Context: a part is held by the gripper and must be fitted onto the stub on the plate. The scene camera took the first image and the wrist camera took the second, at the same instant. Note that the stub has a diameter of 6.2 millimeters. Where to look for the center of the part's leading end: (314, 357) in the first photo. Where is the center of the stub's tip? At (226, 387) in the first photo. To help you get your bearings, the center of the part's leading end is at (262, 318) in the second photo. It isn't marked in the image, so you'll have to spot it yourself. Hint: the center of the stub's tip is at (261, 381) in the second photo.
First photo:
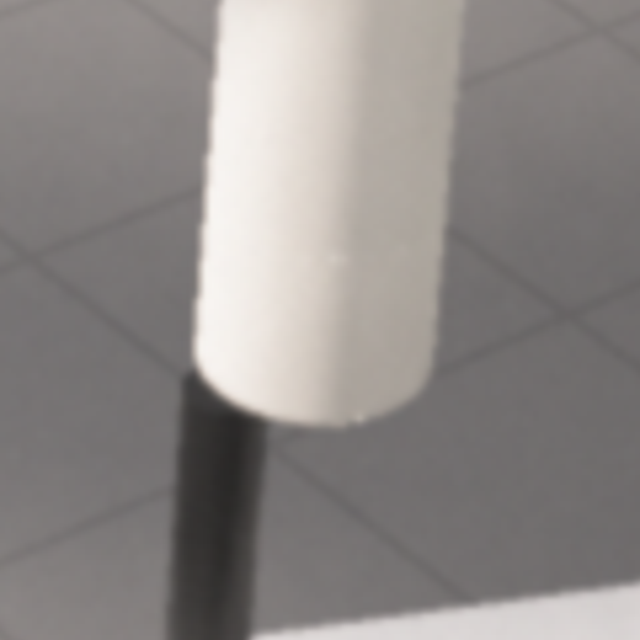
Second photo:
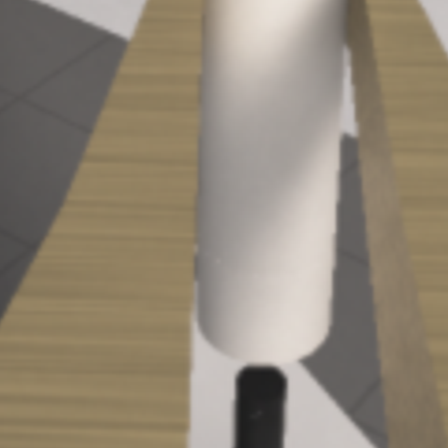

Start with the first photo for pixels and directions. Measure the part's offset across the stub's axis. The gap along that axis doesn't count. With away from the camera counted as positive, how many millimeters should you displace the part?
2 mm
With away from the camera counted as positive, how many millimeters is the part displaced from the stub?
-2 mm
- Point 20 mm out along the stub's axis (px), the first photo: (243, 144)
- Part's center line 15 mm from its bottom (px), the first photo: (329, 173)
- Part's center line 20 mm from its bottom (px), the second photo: (268, 184)
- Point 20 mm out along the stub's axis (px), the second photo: (267, 247)
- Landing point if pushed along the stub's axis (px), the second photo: (261, 344)
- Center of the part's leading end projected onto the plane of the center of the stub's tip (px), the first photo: (310, 406)
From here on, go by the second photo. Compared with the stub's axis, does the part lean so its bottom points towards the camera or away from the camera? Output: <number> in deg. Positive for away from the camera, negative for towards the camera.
0
